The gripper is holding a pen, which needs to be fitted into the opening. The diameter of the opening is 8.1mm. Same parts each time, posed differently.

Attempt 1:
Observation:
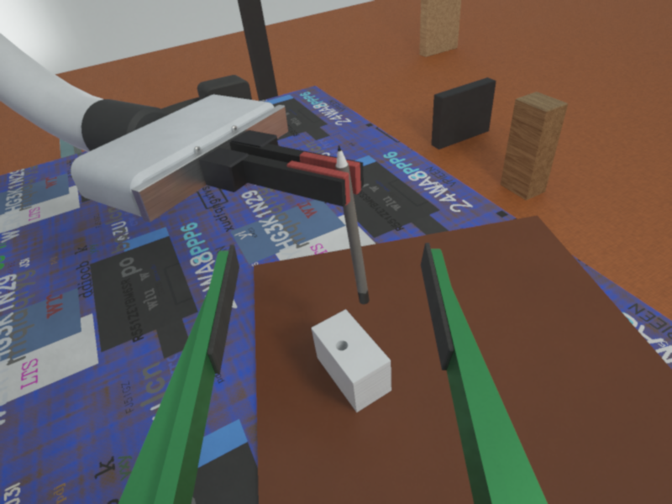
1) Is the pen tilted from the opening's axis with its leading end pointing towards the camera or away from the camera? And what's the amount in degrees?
3 degrees towards
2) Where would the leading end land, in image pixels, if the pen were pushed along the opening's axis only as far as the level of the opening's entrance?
(365, 309)

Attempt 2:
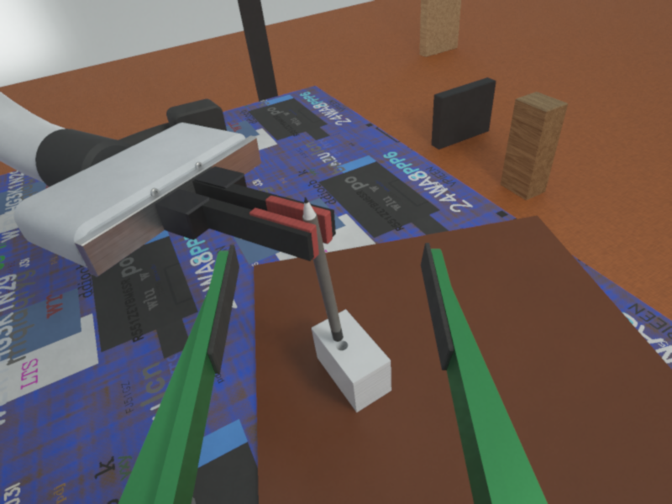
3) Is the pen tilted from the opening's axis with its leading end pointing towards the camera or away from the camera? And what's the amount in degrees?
4 degrees away
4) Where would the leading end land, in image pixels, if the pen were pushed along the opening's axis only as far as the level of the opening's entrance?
(338, 340)

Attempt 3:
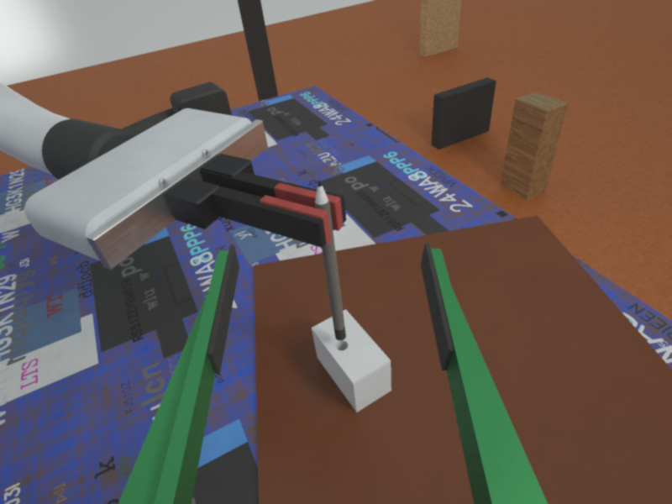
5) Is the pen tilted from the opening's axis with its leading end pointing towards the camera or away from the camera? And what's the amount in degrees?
0 degrees
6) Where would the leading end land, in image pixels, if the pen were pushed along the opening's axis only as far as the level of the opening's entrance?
(341, 345)

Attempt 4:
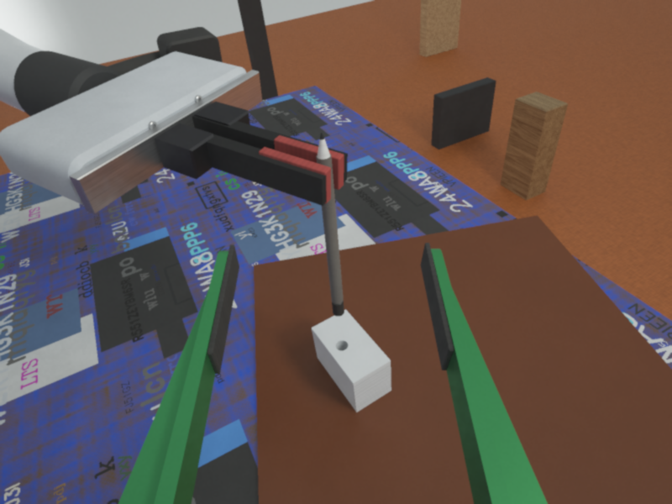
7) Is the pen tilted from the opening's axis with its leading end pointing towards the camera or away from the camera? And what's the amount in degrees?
3 degrees towards
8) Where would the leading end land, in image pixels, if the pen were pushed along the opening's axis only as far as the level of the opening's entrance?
(342, 341)

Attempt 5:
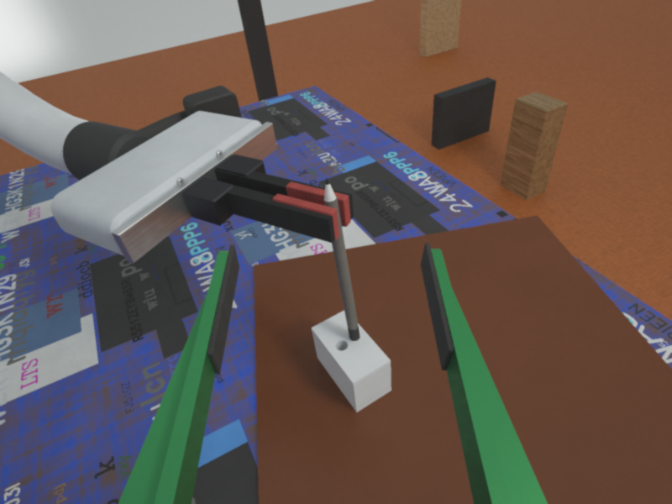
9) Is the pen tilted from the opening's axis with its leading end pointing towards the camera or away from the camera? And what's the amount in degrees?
5 degrees towards
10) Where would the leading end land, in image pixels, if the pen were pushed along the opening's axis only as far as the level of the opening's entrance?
(355, 338)

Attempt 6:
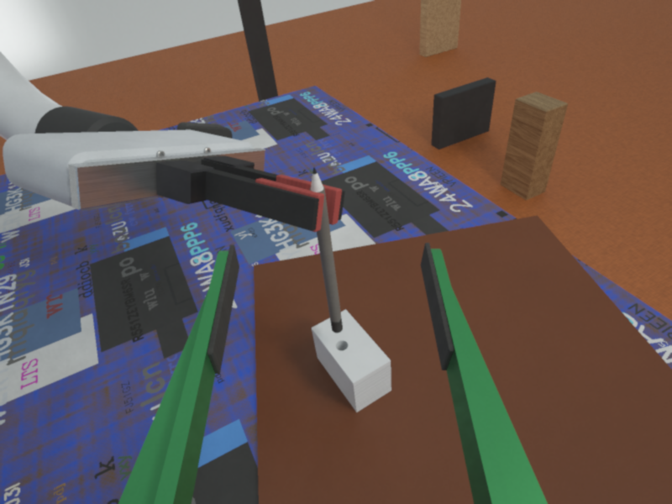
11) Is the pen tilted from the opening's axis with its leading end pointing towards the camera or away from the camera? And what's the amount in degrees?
0 degrees
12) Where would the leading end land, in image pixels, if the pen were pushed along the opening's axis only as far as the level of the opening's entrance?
(339, 343)

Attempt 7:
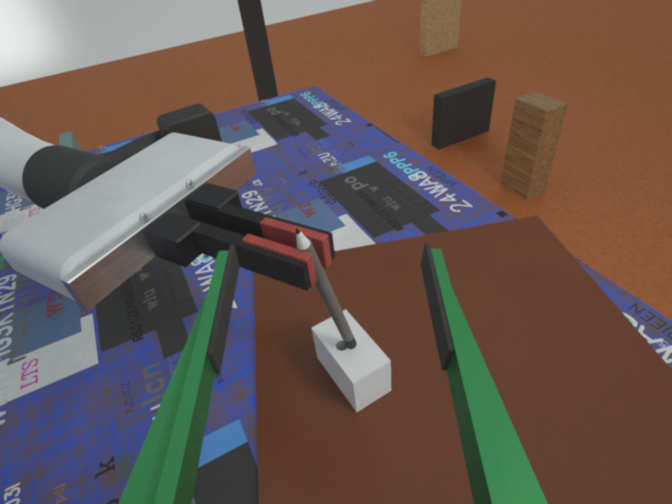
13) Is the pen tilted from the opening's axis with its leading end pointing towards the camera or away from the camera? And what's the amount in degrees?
10 degrees away
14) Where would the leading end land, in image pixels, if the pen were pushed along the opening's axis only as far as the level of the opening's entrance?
(352, 348)

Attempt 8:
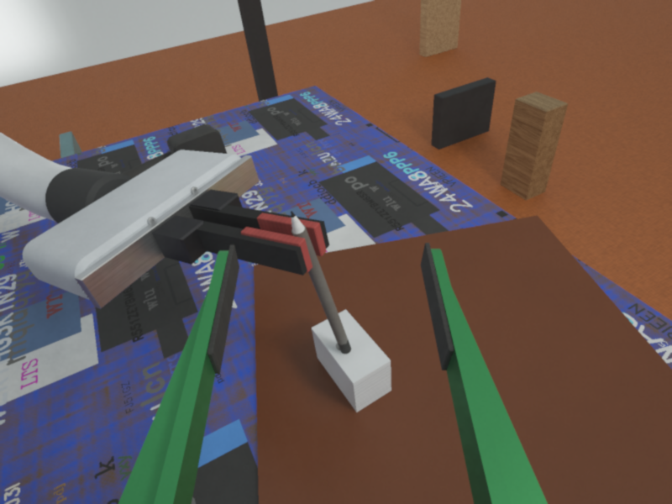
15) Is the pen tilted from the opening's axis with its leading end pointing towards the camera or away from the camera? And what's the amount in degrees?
2 degrees away
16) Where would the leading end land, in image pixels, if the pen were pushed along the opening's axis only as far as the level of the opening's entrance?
(346, 350)
